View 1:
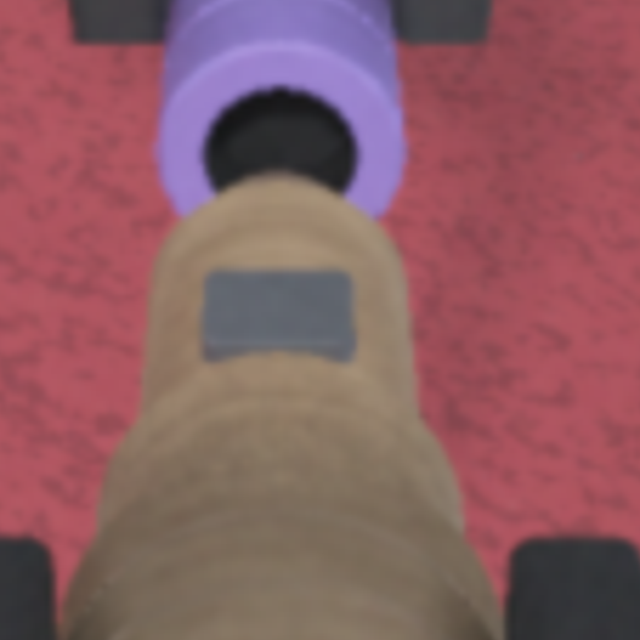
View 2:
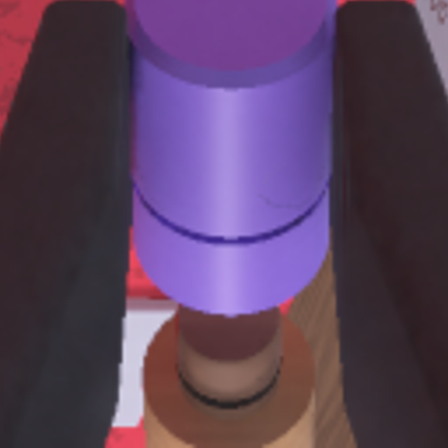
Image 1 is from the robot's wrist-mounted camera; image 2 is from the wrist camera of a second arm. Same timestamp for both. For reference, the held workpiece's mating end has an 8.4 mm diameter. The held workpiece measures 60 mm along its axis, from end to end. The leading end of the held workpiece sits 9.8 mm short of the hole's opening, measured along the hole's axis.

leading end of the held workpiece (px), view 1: [277, 235]
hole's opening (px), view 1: [280, 156]
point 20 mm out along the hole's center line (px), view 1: [281, 329]
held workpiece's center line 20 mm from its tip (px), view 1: [278, 428]
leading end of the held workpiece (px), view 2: [228, 316]
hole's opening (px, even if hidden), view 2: [231, 232]
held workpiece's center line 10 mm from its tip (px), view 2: [228, 395]
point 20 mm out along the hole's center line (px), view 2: [231, 396]
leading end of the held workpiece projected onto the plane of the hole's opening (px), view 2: [228, 233]
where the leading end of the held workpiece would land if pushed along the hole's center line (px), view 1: [277, 156]
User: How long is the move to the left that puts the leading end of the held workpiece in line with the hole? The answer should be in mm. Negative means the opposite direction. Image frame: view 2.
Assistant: -0.2
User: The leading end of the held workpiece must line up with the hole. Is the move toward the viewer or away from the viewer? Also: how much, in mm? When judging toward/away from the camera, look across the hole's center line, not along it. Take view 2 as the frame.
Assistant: 0.0 mm
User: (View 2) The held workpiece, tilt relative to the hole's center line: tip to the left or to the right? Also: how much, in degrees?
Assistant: 0°
